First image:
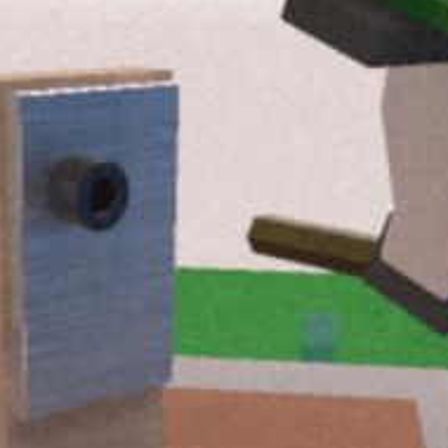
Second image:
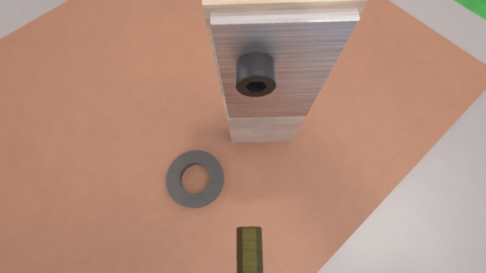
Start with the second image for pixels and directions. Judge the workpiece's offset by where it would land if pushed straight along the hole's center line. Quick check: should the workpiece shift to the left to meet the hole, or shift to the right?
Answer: It should shift to the right.
